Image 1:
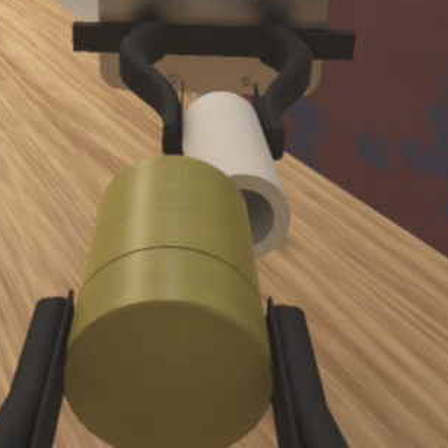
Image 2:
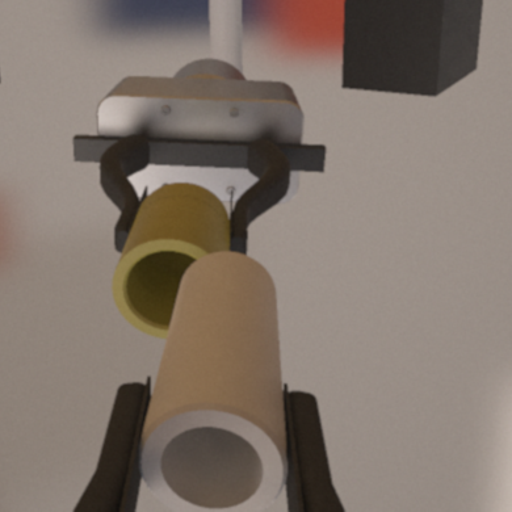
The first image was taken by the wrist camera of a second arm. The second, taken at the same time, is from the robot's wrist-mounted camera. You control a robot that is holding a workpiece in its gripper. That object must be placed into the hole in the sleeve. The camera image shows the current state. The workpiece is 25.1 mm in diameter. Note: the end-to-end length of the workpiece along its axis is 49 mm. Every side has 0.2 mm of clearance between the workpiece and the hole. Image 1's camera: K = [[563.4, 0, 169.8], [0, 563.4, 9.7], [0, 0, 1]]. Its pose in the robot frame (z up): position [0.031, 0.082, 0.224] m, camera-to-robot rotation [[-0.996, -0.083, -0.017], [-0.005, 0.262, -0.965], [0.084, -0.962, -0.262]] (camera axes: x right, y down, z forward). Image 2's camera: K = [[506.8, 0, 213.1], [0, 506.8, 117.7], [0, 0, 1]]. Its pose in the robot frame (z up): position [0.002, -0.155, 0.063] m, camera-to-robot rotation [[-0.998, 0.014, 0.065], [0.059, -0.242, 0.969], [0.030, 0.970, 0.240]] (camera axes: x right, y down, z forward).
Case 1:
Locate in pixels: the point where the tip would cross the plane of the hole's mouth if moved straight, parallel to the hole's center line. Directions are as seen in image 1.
x=244, y=253

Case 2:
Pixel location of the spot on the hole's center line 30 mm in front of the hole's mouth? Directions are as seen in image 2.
x=153, y=371

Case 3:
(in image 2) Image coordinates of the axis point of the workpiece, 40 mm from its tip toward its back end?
x=215, y=423

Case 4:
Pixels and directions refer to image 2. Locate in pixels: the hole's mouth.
x=169, y=291

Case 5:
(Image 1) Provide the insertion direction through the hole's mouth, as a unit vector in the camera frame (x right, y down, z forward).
[-0.02, 0.31, -0.95]

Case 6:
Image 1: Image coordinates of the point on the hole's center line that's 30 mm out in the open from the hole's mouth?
x=174, y=147

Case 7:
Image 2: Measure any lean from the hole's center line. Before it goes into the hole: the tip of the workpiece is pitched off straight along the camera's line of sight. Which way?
Away from the lens

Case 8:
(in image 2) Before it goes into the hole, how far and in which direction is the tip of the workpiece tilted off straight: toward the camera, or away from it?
2° away from the camera

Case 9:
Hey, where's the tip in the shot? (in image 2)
x=227, y=295

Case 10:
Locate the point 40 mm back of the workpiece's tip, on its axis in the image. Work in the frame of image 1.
x=222, y=139

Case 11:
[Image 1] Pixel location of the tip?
x=239, y=219

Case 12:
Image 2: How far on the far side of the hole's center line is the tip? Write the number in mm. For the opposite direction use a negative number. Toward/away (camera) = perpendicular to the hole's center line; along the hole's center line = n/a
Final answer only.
-9.6

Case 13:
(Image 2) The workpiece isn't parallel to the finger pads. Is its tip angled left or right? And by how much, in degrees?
right, 3 deg

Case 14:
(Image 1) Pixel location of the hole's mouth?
x=172, y=220

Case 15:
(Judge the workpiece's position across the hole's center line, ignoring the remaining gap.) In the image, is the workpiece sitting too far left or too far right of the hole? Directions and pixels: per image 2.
Right

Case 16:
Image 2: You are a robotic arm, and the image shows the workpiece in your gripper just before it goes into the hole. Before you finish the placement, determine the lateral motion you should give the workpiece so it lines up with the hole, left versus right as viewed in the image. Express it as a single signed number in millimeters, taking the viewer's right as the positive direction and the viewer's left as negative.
-15.8 mm

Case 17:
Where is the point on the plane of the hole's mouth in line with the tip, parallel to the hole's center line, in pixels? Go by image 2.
x=228, y=269
